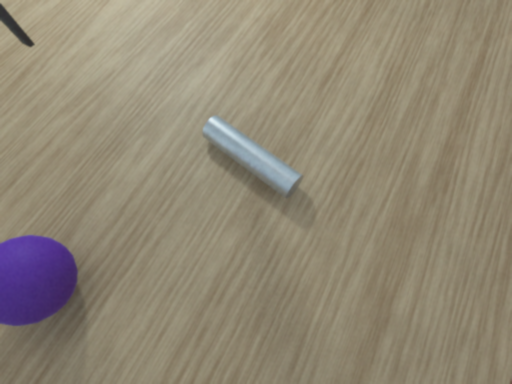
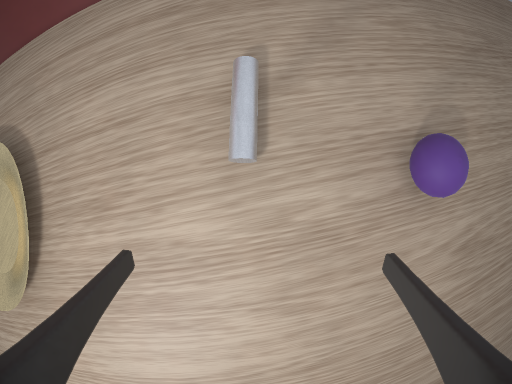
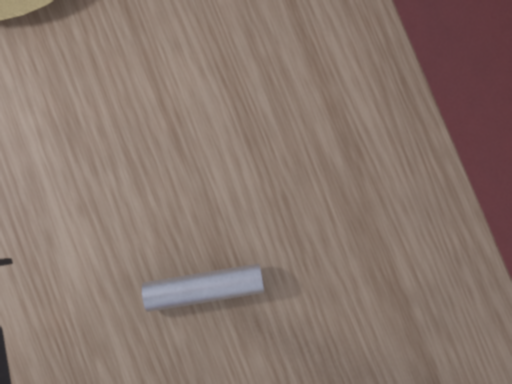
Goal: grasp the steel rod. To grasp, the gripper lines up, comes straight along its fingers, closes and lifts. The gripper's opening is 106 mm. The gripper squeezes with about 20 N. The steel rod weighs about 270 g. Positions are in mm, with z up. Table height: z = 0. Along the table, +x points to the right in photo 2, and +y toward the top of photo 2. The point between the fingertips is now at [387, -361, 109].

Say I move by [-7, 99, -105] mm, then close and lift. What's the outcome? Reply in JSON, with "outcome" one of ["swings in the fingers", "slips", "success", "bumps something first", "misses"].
{"outcome": "success"}

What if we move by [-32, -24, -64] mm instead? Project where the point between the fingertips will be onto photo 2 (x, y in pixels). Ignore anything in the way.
[209, 276]

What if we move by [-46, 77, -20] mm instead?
[169, 101]

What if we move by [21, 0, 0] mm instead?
[312, 265]

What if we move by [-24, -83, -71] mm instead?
[226, 347]

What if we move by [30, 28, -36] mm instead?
[315, 196]

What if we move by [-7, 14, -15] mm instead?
[243, 228]

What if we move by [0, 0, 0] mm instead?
[259, 266]
